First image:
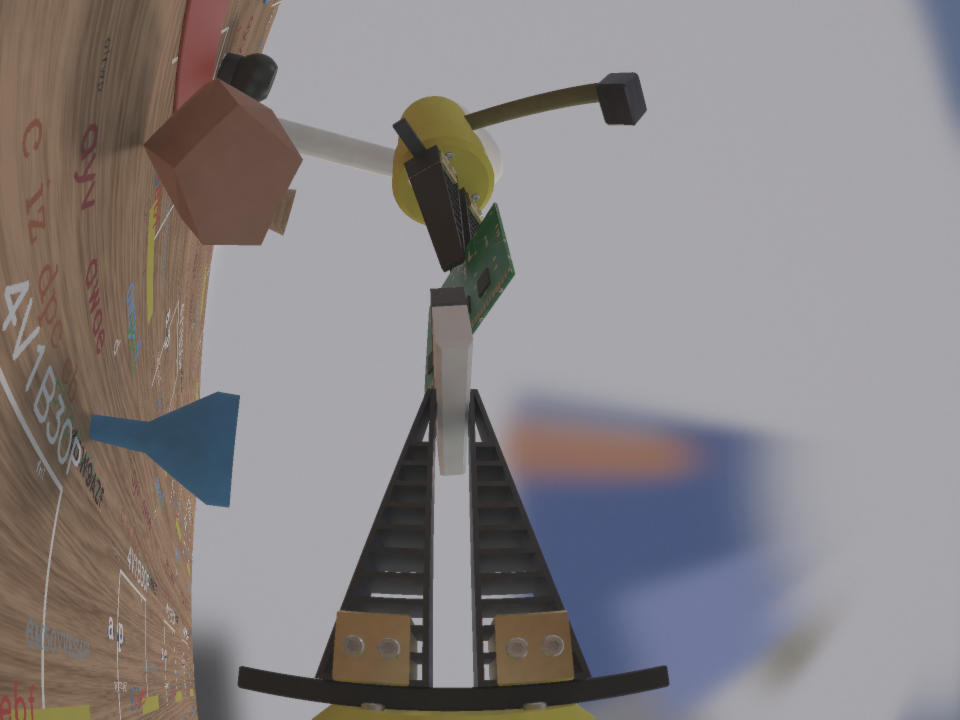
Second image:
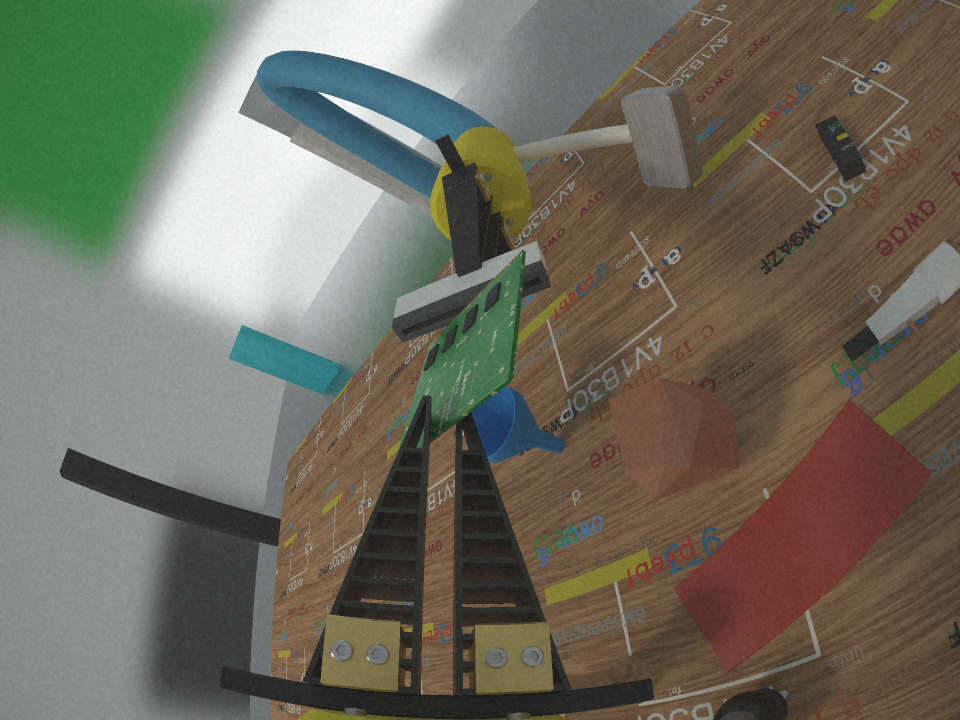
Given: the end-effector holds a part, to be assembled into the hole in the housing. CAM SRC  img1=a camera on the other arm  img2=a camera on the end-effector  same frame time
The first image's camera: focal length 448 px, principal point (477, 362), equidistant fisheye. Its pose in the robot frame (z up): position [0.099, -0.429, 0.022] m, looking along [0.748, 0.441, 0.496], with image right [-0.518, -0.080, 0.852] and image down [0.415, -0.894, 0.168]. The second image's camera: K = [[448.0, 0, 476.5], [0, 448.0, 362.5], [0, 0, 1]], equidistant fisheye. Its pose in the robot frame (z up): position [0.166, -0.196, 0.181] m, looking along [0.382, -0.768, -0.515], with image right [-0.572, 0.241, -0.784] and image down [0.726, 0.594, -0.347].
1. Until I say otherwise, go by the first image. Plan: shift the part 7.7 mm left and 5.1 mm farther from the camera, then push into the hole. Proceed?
Not yet. Tilt the part's tail end 4° left and 7° closer to the camera, pivoting on its leading end. Turn it 28° clockwise, as seen from its tail end. Then make that move, and guide it straight in.

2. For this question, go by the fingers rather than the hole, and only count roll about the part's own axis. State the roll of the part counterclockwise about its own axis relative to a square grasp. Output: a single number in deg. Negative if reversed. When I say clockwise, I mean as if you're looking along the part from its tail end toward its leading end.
-32
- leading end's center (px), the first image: (464, 343)
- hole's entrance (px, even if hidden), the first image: (446, 369)
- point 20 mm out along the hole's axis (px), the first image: (442, 330)
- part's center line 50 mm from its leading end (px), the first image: (461, 274)
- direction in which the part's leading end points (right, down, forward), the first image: [0.05, 0.65, -0.75]
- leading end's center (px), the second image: (473, 301)
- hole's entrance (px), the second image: (468, 308)
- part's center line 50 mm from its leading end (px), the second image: (452, 392)
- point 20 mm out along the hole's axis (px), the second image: (468, 339)
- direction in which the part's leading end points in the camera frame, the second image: [0.13, -0.70, 0.70]
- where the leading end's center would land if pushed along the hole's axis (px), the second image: (473, 291)
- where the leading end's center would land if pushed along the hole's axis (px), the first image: (467, 356)

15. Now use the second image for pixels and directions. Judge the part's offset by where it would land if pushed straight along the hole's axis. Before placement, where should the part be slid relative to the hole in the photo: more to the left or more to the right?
It should be slid more to the left.

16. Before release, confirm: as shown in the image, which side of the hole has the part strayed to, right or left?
Right
